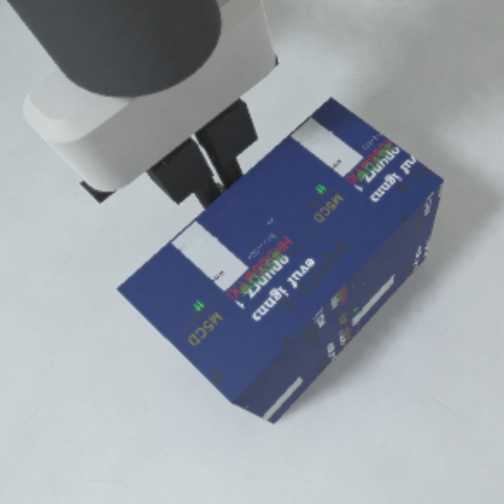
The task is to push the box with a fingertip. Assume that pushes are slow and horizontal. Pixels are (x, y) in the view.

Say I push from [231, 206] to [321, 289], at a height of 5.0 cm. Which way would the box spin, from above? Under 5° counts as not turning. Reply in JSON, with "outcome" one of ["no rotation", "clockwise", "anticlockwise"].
{"outcome": "no rotation"}
